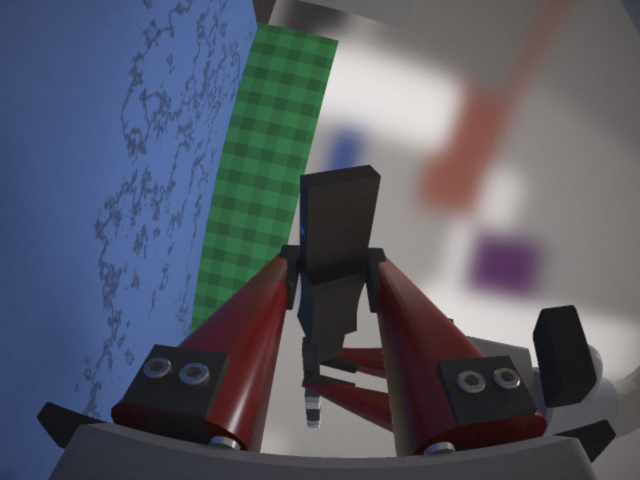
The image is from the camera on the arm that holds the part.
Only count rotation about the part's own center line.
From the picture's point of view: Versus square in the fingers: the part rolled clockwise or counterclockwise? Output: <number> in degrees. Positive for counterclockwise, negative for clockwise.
24
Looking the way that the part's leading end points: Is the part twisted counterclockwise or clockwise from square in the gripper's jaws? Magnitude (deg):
24° counterclockwise
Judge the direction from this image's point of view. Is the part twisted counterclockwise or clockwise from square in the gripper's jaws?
counterclockwise
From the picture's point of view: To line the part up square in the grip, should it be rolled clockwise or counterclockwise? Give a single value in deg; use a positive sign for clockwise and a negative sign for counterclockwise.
24
